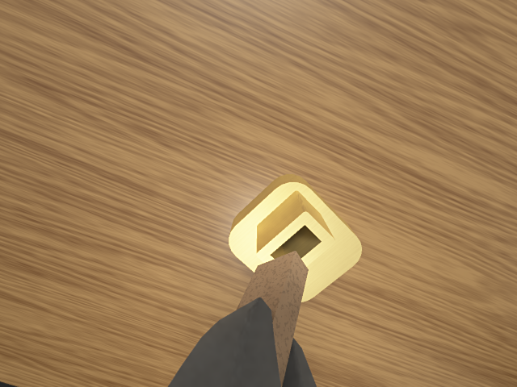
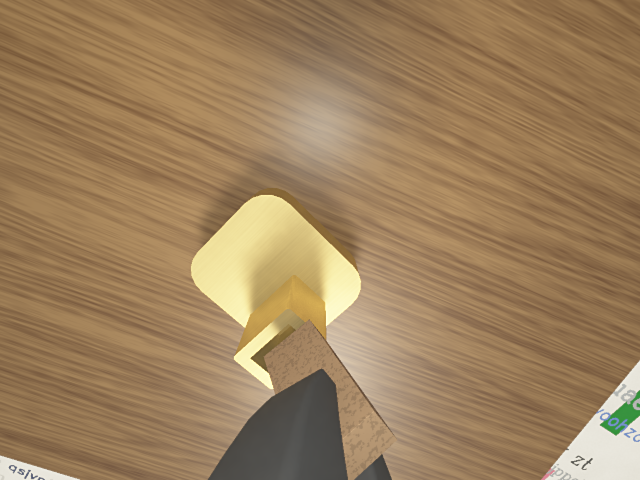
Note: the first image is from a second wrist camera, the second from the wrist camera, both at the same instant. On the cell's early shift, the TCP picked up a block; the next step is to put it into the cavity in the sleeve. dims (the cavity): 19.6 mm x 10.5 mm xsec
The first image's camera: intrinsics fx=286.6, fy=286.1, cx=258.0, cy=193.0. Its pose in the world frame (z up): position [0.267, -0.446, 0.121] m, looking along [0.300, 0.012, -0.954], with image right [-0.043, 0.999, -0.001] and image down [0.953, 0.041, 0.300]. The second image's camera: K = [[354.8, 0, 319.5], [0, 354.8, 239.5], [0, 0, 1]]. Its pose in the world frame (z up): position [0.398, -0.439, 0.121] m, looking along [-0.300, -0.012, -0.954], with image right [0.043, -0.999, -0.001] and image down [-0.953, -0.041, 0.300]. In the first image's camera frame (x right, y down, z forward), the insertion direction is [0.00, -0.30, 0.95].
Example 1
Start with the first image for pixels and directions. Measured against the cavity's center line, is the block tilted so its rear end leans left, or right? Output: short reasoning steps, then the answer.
Tip at (282, 267)
20 mm back along its center line: (269, 304)
If it were straight, that would be at (287, 300)
The difference has a component of 18.6 px left
At about 2.97 px/mm, that's 18.6 / 2.97 = 6.3 mm
Its rear end leans asin(6.3 / 20) = 18° that way, so its tip points right
Answer: left
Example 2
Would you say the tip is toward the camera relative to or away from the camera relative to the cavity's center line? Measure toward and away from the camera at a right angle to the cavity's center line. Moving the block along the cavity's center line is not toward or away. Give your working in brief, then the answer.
The first image: tip at (282, 267), cavity at (295, 248)
The second image: tip at (295, 347), cavity at (279, 350)
Let g be the gap along the axis, d the offset away from the first image's camera, and s the offset to the right in the first image
s ≈ -6.8 mm
In the first image it looks 6.1 mm out along the axis: 0.49 g + 0.87 d + 0.05 s = 6.1
In the second image it looks -1.7 mm out along the axis: 0.58 g - 0.75 d + 0.31 s = -1.7
Solving: g = 5.9 mm, d = 4.1 mm
Answer: away
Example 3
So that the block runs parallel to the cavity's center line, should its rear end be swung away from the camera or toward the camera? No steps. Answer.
toward
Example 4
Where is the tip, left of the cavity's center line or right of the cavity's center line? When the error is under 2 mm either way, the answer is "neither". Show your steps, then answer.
Tip at (282, 267), cavity at (295, 248)
Gap along the axis ≈ 6.0 mm
Pushed straight in, it lands at (281, 259)
Its miss has a component of 16.3 px left
Scale that way ≈ 2.4 px/mm
Offset = 16.3 / 2.4 = 6.8 mm
Answer: left
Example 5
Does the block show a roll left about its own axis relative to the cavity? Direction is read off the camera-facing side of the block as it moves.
no
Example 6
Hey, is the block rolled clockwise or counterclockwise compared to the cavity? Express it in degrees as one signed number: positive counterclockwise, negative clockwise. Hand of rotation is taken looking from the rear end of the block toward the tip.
-10
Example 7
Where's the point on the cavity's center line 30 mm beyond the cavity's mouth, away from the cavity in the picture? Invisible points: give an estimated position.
(307, 294)
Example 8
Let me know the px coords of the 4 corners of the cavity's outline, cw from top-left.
(269, 254), (304, 224), (321, 241), (286, 270)
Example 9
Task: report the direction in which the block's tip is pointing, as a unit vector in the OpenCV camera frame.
[0.30, -0.40, 0.87]
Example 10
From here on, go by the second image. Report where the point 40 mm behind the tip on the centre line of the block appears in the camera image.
(336, 428)
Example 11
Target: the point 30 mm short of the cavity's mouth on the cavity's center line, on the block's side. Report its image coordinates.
(267, 417)
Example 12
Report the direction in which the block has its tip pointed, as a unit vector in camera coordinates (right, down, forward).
[-0.29, -0.16, 0.94]
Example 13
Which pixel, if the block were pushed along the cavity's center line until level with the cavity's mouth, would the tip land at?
(296, 337)
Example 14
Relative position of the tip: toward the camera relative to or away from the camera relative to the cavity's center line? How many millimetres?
toward, 6.2 mm
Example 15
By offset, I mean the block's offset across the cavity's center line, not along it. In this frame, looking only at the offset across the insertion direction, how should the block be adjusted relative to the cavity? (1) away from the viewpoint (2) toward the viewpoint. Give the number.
1
